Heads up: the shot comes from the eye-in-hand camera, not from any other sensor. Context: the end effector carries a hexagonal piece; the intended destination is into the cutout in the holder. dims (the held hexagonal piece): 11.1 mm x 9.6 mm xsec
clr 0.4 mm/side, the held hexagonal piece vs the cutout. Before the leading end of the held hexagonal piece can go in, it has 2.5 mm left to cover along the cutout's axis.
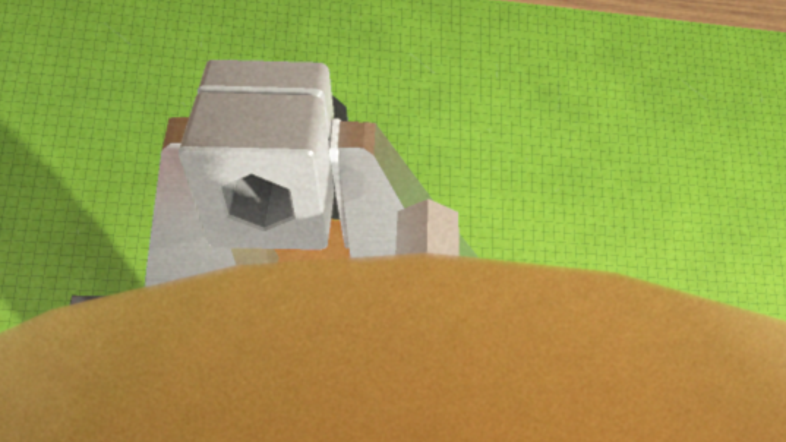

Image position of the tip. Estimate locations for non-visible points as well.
(427, 223)
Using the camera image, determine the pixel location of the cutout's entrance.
(257, 203)
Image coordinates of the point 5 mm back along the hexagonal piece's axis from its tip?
(427, 246)
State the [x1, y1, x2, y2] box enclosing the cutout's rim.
[221, 177, 292, 228]
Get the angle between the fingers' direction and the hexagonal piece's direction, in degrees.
33
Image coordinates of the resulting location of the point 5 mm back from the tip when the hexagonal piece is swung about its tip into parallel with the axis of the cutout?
(427, 246)
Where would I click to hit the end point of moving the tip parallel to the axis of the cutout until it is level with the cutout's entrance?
(427, 212)
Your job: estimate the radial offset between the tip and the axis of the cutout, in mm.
27.3
